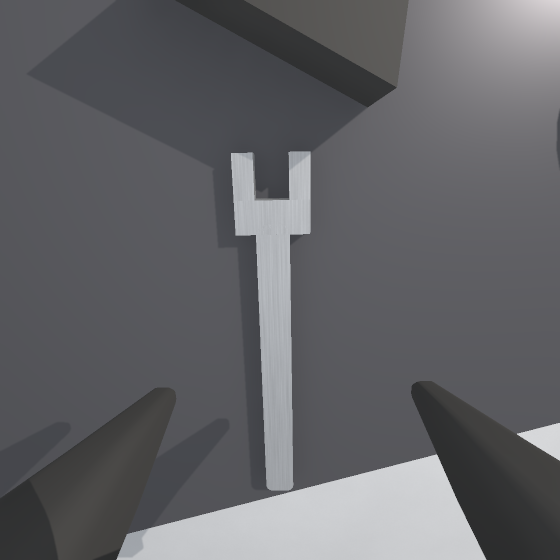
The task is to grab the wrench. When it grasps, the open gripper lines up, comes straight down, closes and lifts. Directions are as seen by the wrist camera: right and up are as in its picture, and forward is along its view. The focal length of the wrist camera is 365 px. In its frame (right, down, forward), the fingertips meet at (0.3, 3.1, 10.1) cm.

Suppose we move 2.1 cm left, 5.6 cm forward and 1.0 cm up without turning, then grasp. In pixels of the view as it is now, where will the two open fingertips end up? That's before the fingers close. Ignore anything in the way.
(165, 330) and (316, 326)

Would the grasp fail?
No.

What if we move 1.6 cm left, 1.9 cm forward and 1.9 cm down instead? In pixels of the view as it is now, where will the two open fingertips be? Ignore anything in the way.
(143, 433) and (340, 429)
